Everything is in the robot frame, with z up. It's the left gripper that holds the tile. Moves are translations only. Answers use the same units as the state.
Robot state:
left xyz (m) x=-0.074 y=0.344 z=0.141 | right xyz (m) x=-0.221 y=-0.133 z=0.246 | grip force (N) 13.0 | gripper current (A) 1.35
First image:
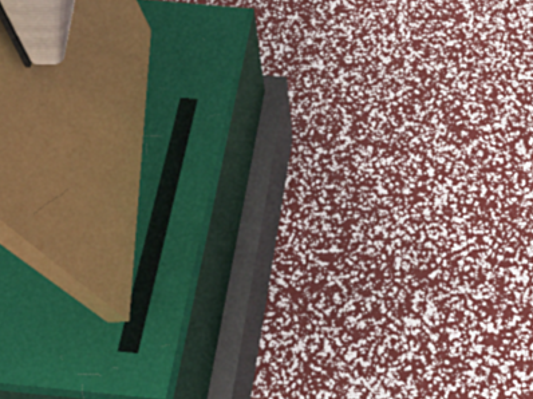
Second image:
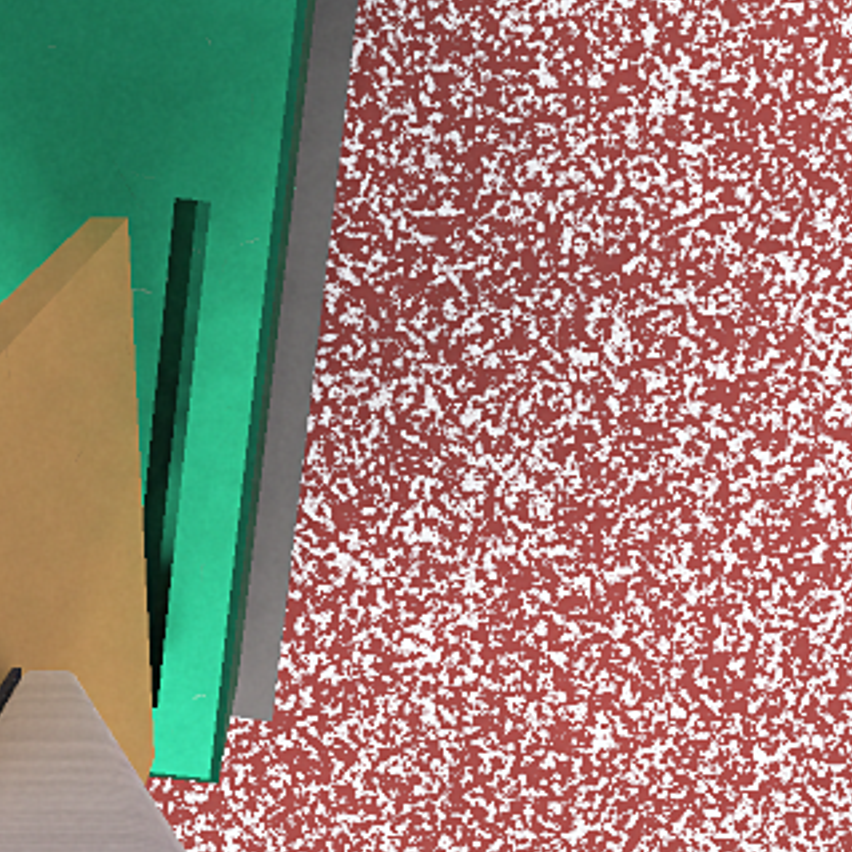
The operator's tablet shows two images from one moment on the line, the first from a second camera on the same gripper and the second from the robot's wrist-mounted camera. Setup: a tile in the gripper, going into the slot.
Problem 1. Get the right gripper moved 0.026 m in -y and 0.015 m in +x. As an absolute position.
x=-0.206 y=-0.159 z=0.246

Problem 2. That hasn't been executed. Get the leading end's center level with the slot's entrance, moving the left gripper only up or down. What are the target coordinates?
x=-0.074 y=0.344 z=0.120
